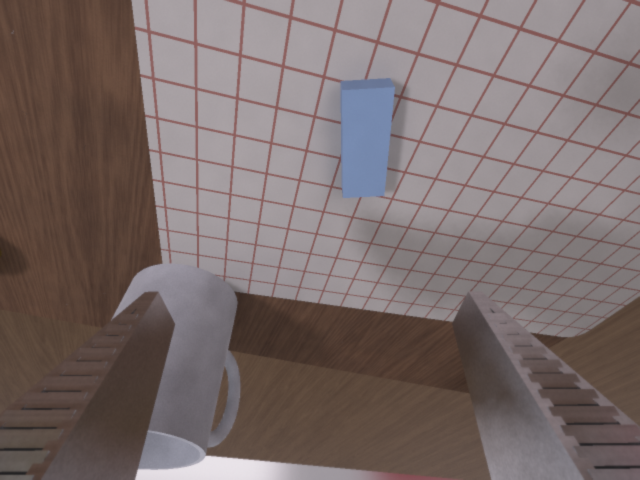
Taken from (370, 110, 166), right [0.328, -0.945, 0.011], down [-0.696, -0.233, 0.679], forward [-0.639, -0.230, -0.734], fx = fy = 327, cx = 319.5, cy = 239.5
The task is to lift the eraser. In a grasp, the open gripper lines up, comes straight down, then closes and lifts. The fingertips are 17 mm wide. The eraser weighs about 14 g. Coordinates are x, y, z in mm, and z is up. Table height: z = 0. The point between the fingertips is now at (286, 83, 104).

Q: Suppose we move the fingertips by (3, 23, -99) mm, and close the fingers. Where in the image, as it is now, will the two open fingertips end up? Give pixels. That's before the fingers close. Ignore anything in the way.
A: (184, 138) and (364, 139)

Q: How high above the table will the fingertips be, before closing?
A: 5 mm

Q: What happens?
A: A finger hits the eraser on the way in.

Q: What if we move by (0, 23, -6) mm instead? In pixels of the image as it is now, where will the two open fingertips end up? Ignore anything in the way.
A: (95, 279) and (391, 279)

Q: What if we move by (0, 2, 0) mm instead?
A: (162, 307) and (455, 307)
